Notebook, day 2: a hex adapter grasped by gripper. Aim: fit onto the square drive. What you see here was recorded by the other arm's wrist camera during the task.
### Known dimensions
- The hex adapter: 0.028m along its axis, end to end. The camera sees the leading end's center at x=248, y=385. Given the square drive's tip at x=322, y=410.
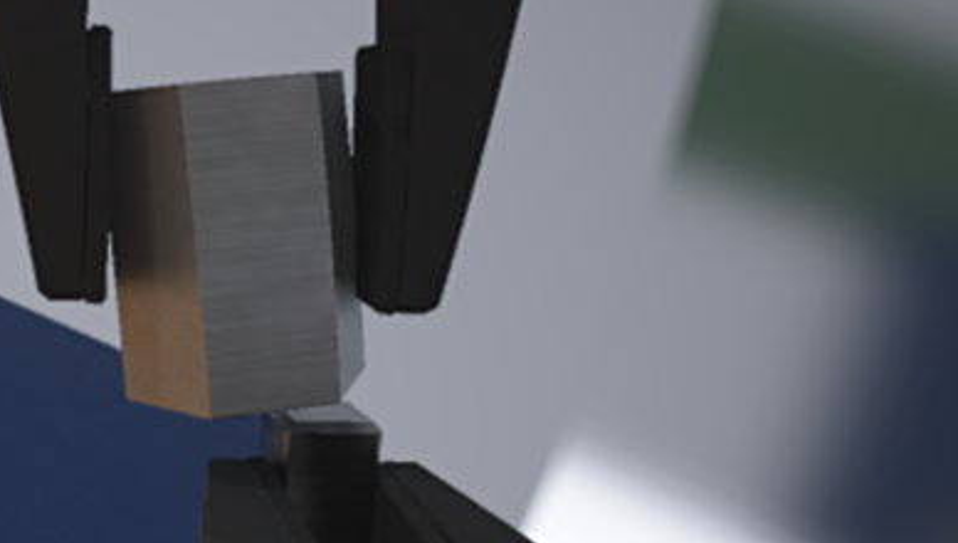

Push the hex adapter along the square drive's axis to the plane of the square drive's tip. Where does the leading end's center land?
x=247, y=404

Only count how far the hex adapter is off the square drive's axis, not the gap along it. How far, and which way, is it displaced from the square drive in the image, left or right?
7.1 mm left

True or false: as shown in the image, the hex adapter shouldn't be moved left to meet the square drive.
True

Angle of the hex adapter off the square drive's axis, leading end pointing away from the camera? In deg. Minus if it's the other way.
3

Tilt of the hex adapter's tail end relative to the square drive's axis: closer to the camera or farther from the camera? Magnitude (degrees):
3° closer

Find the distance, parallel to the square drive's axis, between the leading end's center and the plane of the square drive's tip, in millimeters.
1.8 mm

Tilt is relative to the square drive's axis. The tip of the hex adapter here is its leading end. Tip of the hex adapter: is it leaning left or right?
Right.

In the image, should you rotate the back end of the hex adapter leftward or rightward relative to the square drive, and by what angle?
Rightward, 8°

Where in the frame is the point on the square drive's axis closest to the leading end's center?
x=324, y=391

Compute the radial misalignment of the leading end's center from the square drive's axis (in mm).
7.1
